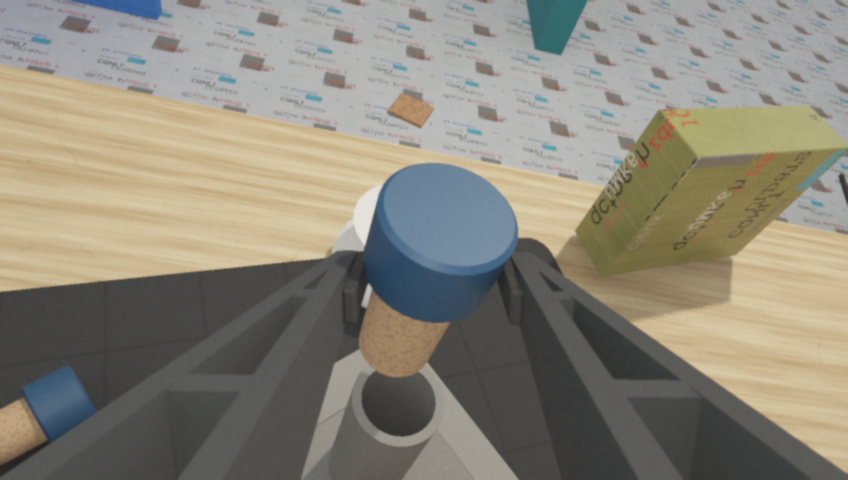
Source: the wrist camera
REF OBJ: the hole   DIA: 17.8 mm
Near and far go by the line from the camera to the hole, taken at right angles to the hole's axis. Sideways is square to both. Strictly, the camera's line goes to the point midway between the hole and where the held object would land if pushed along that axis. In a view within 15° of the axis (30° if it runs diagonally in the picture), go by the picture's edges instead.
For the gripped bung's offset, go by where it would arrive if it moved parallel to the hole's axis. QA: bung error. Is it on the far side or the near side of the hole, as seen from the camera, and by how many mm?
Far side, 4 mm
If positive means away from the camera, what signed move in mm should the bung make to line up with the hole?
-4 mm
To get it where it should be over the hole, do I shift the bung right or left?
right
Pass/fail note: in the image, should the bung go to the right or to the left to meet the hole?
To the right
